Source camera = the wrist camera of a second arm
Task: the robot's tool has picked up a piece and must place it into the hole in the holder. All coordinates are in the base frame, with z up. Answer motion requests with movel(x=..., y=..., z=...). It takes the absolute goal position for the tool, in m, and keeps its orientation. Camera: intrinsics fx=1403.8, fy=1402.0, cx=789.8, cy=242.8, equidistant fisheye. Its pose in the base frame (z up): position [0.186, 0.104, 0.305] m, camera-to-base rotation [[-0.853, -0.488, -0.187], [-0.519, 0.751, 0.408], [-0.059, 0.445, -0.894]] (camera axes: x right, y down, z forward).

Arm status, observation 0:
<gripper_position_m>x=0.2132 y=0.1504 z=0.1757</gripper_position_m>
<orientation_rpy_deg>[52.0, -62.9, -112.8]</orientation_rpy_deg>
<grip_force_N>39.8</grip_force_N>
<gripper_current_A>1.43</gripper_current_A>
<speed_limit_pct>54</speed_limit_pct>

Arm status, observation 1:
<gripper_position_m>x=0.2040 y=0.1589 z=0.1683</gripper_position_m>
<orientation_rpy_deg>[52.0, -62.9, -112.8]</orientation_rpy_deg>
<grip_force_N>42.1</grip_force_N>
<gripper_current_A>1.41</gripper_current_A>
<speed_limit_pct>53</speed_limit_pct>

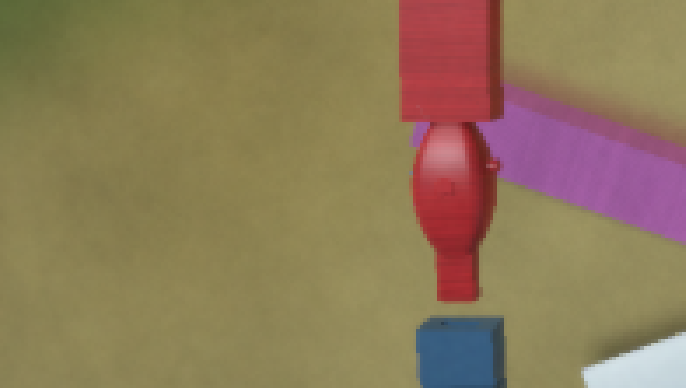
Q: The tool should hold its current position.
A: movel(x=0.2040, y=0.1589, z=0.1683)
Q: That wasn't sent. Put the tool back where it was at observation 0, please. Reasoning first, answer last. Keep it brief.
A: Now at x=0.2040 y=0.1589 z=0.1683
Move by x=0.0092 y=-0.0085 z=0.0074
x: 0.2040 + 0.0092 = 0.2132
y: 0.1589 - 0.0085 = 0.1504
z: 0.1683 + 0.0074 = 0.1757
So: movel(x=0.2132, y=0.1504, z=0.1757)
